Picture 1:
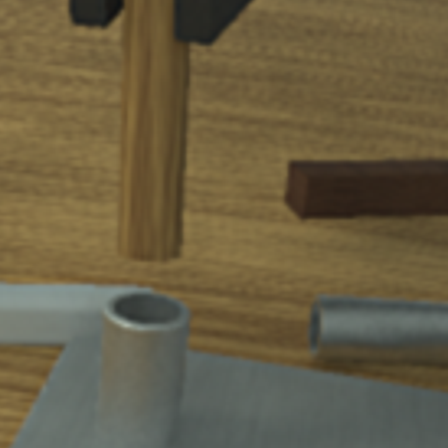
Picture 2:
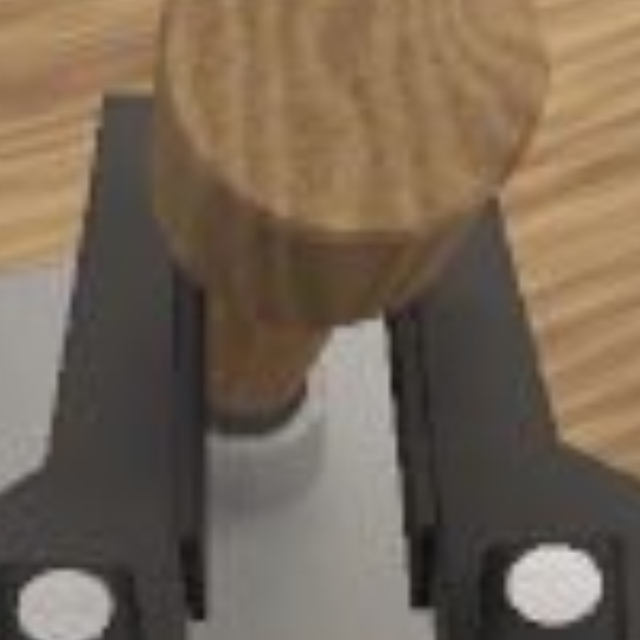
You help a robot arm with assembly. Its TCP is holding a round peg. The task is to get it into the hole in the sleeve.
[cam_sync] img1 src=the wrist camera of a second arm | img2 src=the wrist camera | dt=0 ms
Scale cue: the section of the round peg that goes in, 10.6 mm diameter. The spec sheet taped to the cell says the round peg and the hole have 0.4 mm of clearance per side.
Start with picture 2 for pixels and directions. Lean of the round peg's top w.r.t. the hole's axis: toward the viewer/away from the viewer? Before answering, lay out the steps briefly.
Tip at (248, 355)
50 mm back along its center line: (300, 210)
If it were straight, that would be at (217, 105)
The difference has a component of 109.8 px toward the viewer
At about 14.61 px/mm, that's 109.8 / 14.61 = 7.5 mm
Its top leans asin(7.5 / 50) = 9° that way, so its tip points away from the viewer
Answer: Toward
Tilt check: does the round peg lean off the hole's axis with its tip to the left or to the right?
Left
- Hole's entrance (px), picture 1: (147, 308)
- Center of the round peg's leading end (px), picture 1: (149, 253)
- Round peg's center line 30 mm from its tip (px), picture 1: (155, 68)
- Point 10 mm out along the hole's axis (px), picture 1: (152, 253)
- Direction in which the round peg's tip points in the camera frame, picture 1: [-0.01, 0.94, 0.35]
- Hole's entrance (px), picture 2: (243, 382)
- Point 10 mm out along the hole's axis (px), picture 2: (239, 348)
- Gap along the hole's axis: 9.5 mm
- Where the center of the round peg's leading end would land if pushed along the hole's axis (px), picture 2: (252, 387)
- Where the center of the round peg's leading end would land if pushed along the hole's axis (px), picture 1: (144, 306)
